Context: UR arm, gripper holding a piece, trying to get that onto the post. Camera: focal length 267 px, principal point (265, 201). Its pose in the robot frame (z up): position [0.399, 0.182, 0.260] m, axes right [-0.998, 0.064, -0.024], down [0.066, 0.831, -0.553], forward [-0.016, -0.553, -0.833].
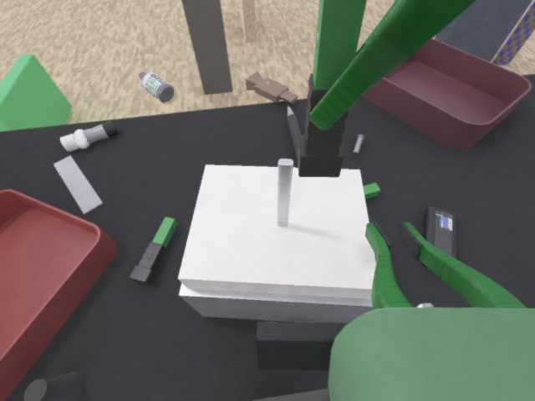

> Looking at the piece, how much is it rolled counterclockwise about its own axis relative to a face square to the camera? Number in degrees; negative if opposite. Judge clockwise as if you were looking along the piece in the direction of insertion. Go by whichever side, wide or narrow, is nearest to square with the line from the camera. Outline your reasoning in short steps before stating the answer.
Across its lower end, its midline runs from (298, 166) to (337, 166)
Square to the camera, that would run from (298, 164) to (337, 168)
So it's rolled about 10° counterclockwise
So: 10

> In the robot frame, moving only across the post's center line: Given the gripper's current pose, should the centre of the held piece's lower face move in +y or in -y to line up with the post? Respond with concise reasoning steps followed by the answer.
Move right ≈ -15.1 mm, along [-0.97, 0.23, 0.00]
Move away from the camera ≈ 7.6 mm, along [-0.23, -0.97, 0.00]
y: -15.1 × 0.23 + 7.6 × -0.97 = -10.8 mm
So: -y

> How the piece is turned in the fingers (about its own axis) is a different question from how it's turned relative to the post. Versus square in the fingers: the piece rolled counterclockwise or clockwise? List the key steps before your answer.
Across its lower end, its midline runs from (298, 166) to (337, 166)
Square in the fingers, that would run from (299, 161) to (337, 172)
So it's rolled about 24° counterclockwise
So: counterclockwise

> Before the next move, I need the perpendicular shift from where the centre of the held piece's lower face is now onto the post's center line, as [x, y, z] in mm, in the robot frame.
[12.9, -10.9, 0.0]

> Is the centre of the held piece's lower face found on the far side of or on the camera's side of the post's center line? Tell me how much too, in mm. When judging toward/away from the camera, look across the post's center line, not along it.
camera's side, 7.6 mm

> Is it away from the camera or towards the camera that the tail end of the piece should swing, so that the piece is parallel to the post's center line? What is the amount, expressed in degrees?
towards, 6 degrees

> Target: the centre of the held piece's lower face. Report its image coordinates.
(317, 166)

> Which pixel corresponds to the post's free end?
(285, 162)

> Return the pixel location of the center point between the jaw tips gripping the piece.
(326, 108)

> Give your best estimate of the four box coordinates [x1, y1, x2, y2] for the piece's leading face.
[297, 155, 339, 177]

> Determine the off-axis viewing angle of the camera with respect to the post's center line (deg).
42 degrees

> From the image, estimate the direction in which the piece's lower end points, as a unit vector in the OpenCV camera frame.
[0.04, 0.64, 0.76]

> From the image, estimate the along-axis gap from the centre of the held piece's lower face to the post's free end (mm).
7.9 mm

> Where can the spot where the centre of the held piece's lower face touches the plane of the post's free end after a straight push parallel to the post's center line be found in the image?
(315, 177)

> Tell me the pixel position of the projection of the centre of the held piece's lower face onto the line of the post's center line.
(286, 150)
